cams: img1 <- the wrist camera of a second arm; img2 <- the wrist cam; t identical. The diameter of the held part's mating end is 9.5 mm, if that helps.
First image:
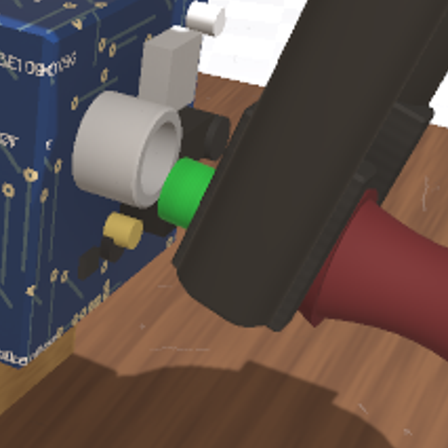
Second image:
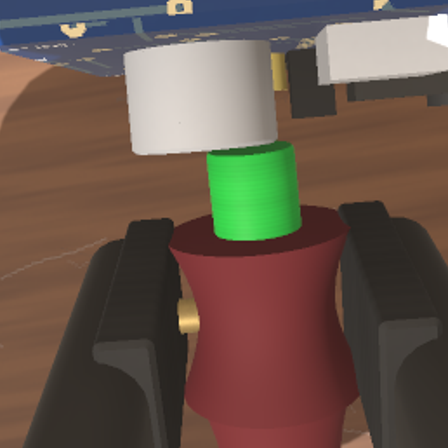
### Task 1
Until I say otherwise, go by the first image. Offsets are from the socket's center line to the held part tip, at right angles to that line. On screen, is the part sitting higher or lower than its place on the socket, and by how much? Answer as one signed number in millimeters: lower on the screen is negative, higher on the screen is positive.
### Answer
-3.3 mm
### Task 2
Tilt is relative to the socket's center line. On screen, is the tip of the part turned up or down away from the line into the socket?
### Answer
up
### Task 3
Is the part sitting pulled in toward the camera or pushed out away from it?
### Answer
Pushed out away from the camera, 6.5 mm.
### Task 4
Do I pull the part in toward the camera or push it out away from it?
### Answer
Pull it in toward the camera, 6.5 mm.
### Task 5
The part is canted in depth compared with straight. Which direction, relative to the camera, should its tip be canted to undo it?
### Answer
Away from the camera
